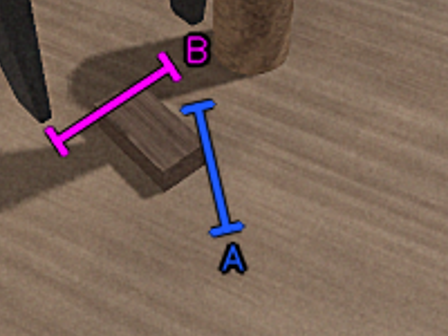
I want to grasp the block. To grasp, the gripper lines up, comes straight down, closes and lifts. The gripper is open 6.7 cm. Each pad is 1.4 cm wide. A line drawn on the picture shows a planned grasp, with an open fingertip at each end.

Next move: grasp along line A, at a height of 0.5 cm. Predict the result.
A finger catches its edge, and pushes it aside.
